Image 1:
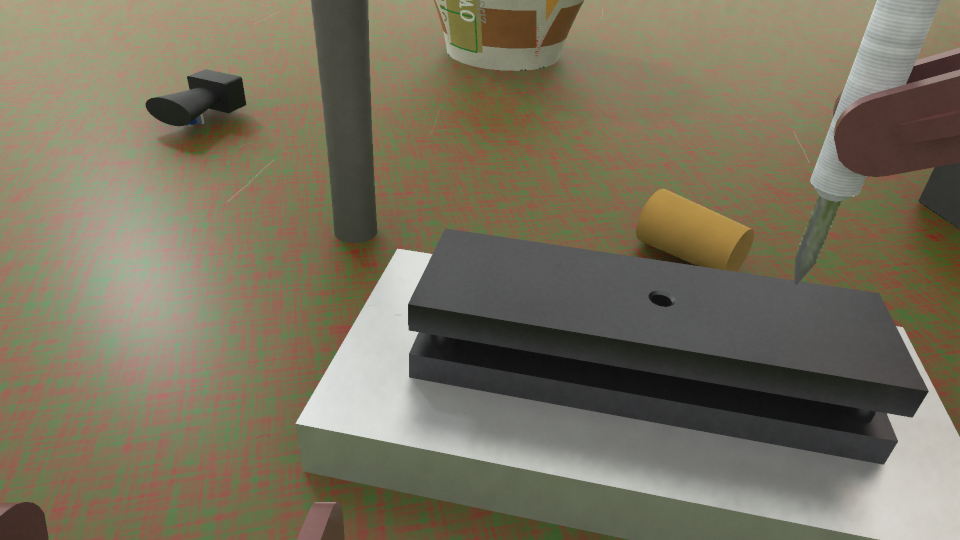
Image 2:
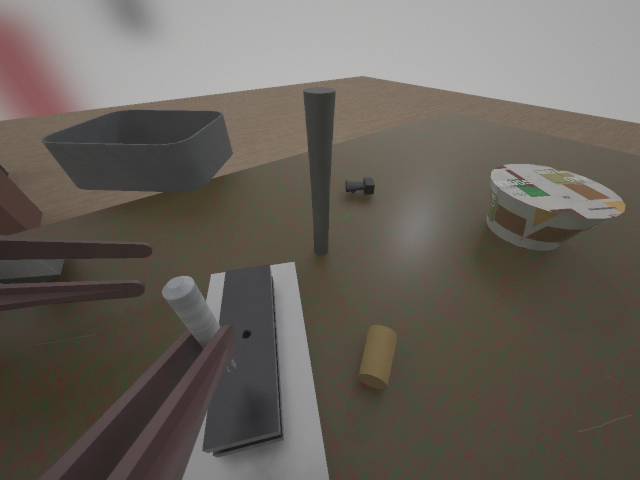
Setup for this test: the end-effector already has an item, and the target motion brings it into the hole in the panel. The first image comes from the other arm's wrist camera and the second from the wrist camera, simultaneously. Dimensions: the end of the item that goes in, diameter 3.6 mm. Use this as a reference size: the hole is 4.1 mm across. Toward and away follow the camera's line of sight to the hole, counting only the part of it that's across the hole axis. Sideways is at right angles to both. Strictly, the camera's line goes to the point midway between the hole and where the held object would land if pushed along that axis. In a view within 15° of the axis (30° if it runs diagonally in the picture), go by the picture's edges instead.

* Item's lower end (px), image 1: [795, 283]
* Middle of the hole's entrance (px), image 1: [661, 298]
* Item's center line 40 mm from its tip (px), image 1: [883, 62]
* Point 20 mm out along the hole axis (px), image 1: [684, 209]
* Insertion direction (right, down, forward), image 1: [-0.05, 0.82, 0.57]
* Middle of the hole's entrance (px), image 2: [246, 333]
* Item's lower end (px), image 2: [235, 372]
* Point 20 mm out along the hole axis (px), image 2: [236, 313]
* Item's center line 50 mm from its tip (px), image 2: [191, 306]
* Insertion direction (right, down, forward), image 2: [0.00, 0.74, 0.67]
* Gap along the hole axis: 0.93 cm
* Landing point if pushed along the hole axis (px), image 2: [240, 380]
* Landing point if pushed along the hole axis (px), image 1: [780, 323]

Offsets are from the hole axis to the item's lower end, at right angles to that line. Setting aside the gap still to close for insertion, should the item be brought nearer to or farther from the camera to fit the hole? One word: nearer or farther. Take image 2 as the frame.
farther

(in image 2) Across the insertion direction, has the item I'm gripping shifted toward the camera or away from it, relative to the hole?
It has shifted toward the camera.
